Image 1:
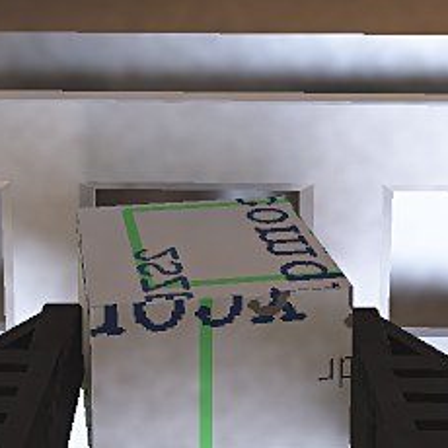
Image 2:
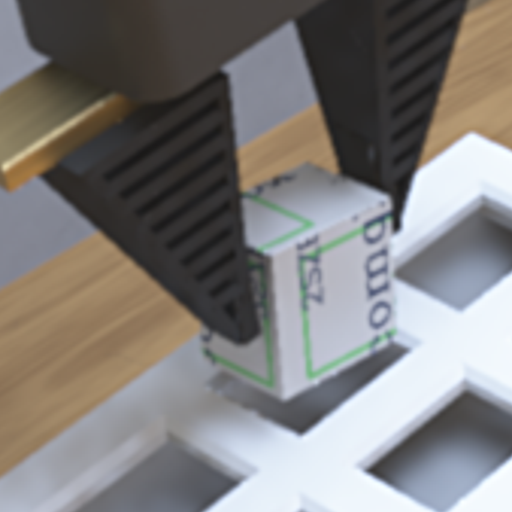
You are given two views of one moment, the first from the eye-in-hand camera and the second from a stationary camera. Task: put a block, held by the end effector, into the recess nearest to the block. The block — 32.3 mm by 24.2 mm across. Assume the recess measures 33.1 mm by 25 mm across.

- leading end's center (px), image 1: (182, 276)
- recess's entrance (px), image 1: (195, 268)
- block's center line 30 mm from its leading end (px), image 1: (219, 376)
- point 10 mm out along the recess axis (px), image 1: (194, 299)
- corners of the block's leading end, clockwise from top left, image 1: (76, 207), (284, 195), (283, 342), (79, 359)
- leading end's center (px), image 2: (301, 350)
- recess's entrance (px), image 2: (314, 363)
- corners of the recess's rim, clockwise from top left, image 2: (216, 383), (328, 299), (411, 343), (299, 430)
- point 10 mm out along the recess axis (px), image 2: (306, 326)
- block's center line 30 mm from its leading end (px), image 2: (291, 222)
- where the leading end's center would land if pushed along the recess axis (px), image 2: (304, 366)
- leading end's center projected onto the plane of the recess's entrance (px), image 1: (183, 263)
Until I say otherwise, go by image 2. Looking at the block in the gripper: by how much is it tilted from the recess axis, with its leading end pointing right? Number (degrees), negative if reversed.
-7
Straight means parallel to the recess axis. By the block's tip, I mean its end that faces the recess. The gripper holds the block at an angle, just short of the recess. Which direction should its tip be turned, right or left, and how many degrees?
Right, 7 degrees
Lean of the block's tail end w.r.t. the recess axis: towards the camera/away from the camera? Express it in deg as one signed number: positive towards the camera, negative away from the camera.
-9
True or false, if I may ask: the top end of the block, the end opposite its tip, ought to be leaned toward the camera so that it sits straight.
True
